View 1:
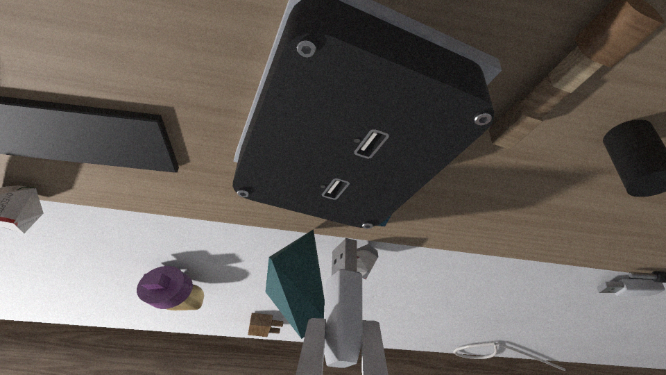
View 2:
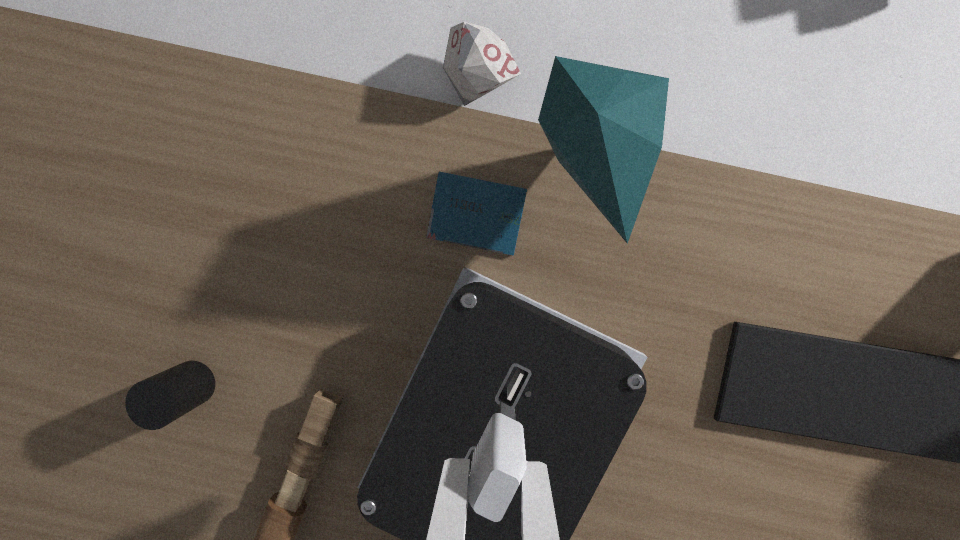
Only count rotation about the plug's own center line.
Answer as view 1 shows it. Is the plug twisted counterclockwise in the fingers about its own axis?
no
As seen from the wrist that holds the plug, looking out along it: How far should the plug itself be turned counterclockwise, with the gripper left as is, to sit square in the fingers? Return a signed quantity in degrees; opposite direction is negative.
24
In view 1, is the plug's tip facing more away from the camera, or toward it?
away
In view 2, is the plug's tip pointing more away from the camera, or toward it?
away
